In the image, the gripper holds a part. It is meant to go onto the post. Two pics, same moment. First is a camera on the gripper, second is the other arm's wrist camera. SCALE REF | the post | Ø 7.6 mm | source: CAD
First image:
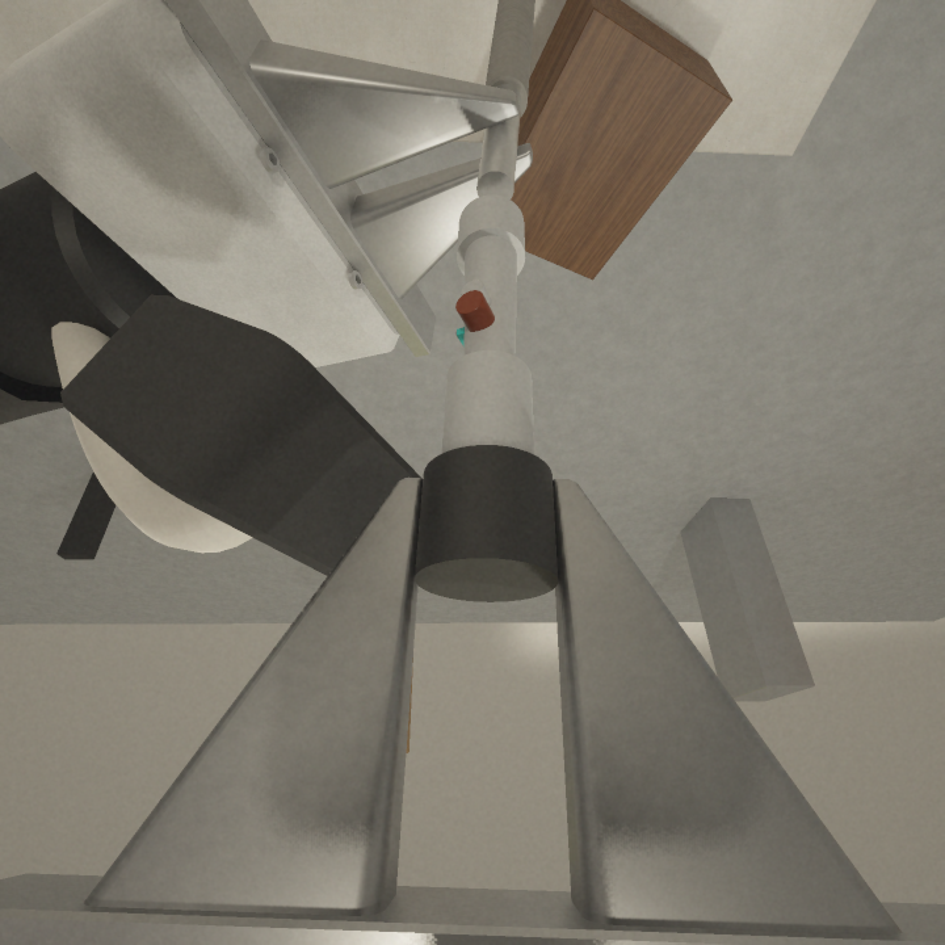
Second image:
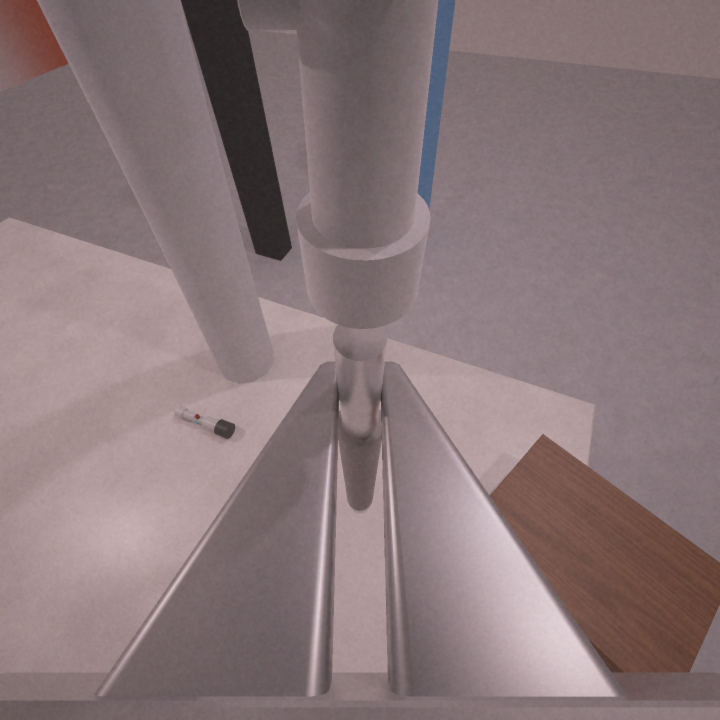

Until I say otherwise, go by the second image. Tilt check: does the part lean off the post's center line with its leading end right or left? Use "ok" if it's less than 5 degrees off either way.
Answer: ok
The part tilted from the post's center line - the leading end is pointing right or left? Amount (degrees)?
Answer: 0 degrees
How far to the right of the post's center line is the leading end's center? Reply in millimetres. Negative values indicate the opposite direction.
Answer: 0.3
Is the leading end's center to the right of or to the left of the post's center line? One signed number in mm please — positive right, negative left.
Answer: 0.3
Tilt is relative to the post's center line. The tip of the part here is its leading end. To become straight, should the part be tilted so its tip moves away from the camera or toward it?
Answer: It should be tilted so its tip moves away from the camera.
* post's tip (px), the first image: (495, 189)
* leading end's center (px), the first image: (491, 225)
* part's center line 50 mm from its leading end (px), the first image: (488, 440)
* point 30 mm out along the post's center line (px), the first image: (483, 294)
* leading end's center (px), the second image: (362, 287)
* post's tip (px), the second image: (360, 337)
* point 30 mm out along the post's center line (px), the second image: (360, 114)
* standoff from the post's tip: 10.8 mm
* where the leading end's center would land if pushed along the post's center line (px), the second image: (361, 337)
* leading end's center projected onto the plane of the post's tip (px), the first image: (495, 190)
